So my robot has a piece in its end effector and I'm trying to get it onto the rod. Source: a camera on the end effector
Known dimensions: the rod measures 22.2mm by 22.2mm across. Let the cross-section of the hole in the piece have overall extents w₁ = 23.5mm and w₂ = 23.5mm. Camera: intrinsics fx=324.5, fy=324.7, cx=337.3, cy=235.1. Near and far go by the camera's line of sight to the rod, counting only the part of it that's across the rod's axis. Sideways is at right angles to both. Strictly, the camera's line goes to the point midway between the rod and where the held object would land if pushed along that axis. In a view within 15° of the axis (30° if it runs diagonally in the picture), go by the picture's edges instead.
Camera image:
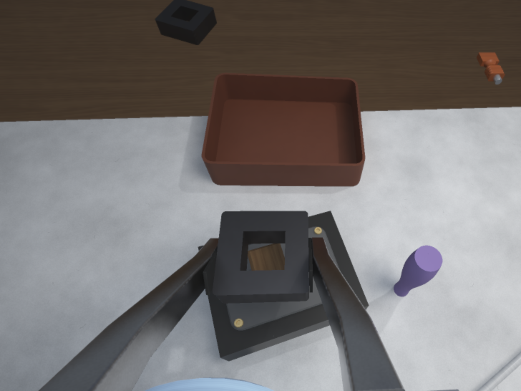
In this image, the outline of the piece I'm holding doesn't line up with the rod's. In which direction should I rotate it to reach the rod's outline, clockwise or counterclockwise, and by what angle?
Counterclockwise, 17.2°.
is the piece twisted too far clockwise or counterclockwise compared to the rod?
clockwise
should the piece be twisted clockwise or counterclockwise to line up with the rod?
counterclockwise
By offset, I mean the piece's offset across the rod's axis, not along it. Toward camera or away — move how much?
6.1 mm away from the camera.
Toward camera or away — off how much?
6.1 mm toward the camera.
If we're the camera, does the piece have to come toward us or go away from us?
away from us
